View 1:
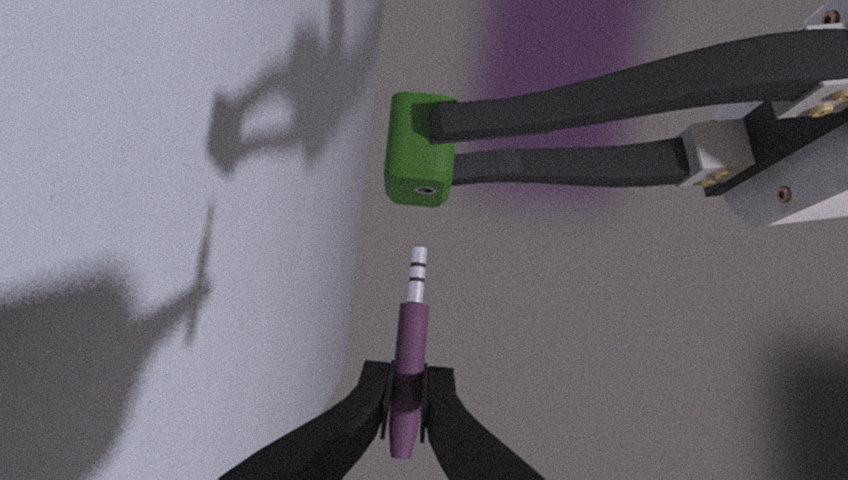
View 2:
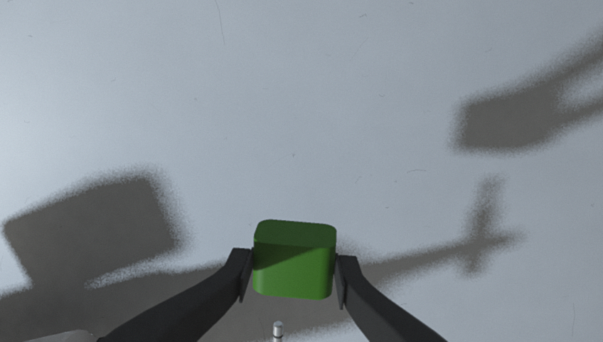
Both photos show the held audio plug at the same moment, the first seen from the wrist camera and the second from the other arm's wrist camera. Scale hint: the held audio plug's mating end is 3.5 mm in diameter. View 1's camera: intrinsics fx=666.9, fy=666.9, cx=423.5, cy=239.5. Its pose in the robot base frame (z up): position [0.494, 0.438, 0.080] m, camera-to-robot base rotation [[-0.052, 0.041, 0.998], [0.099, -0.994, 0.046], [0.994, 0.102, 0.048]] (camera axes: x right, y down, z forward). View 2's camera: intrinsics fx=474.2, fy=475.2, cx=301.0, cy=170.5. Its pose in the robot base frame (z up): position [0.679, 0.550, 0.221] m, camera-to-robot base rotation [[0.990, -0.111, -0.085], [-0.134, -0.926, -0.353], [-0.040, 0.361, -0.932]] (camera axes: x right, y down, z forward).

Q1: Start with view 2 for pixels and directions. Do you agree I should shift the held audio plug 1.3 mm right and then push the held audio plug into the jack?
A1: Yes. It's already straight, so go ahead.
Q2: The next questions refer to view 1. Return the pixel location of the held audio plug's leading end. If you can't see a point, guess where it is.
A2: (420, 246)
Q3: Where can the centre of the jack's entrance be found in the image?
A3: (425, 190)
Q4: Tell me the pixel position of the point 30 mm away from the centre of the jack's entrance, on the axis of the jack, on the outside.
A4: (414, 313)
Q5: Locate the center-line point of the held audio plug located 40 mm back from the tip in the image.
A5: (404, 420)
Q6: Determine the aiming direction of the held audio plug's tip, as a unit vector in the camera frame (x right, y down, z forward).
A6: [0.09, -0.97, 0.23]
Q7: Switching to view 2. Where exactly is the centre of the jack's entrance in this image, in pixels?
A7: (283, 289)
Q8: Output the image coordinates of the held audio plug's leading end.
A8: (278, 323)
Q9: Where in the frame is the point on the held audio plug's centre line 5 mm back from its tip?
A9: (278, 334)
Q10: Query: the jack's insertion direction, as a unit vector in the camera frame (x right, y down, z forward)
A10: [0.05, -0.93, -0.36]
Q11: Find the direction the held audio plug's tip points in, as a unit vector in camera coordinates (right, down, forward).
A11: [0.05, -0.93, -0.36]
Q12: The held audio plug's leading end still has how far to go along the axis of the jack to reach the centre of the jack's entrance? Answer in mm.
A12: 14.3 mm
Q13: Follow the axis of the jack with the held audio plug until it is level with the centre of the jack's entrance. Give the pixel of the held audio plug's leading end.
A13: (279, 288)
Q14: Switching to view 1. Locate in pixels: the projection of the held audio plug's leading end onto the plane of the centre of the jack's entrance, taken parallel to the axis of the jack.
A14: (425, 188)
